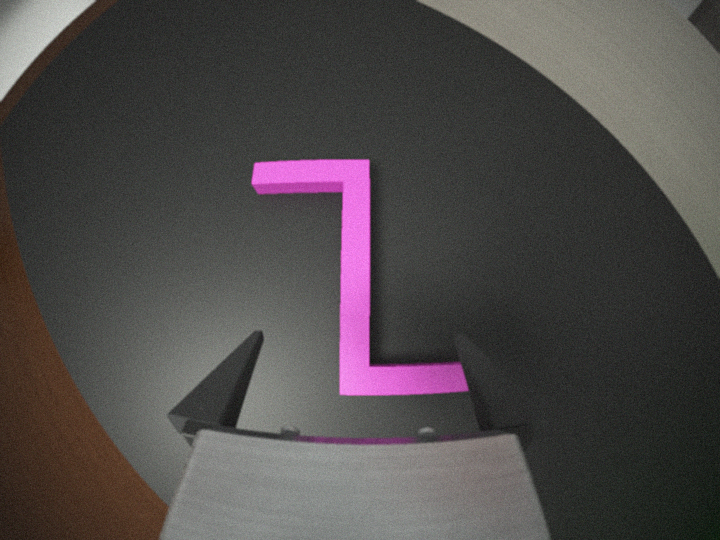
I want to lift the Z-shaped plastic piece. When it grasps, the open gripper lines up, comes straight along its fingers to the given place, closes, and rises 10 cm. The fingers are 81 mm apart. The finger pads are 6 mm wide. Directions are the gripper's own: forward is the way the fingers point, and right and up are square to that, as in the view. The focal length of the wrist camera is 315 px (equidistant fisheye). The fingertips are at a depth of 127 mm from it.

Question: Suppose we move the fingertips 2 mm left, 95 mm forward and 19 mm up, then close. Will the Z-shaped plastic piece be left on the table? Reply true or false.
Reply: true
